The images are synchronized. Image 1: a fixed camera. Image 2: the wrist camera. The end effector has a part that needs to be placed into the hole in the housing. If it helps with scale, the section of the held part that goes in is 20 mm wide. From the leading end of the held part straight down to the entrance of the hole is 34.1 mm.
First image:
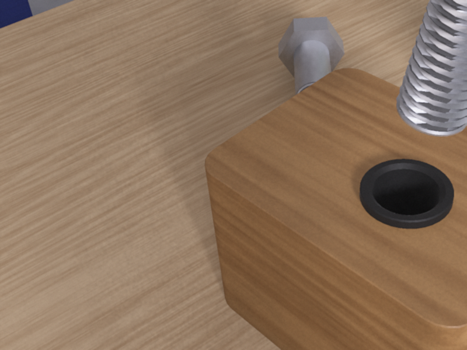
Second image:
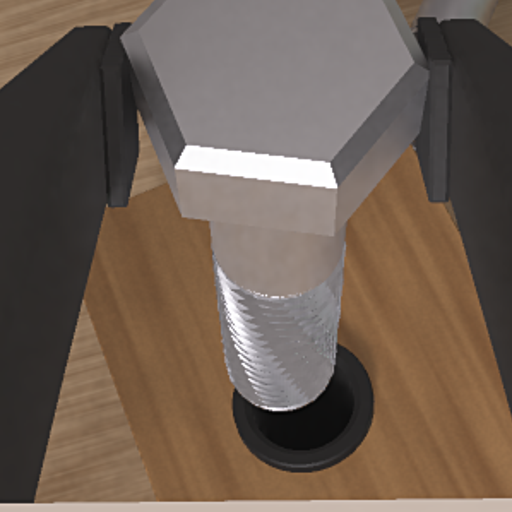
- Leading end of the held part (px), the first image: (431,113)
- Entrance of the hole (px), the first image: (406,188)
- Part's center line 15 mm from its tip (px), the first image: (448,68)
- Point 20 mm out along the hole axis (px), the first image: (411,137)
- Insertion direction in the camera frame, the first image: [0.09, 0.74, 0.67]
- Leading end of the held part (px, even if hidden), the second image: (280,359)
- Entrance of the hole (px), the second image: (301,399)
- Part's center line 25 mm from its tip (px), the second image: (279,311)
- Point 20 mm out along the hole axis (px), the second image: (289,355)
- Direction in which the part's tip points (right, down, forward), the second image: [0.03, 0.44, 0.90]
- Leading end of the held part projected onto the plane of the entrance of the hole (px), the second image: (302,434)
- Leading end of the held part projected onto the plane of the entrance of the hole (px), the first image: (419,203)
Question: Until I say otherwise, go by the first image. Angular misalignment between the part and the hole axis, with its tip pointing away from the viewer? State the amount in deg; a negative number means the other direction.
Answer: +1.9
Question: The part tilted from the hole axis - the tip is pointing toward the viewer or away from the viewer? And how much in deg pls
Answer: 1.9 degrees away
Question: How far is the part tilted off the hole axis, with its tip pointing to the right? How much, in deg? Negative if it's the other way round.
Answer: -9.9
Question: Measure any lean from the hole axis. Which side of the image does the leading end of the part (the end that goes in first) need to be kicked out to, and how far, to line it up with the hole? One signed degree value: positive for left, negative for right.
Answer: -9.9°
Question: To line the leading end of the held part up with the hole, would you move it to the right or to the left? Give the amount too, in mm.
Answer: 4 mm left
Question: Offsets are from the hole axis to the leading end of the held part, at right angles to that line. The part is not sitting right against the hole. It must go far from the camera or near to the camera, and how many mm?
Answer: Far from the camera, by 6 mm.
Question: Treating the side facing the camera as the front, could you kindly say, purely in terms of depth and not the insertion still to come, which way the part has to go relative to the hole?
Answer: Toward the back
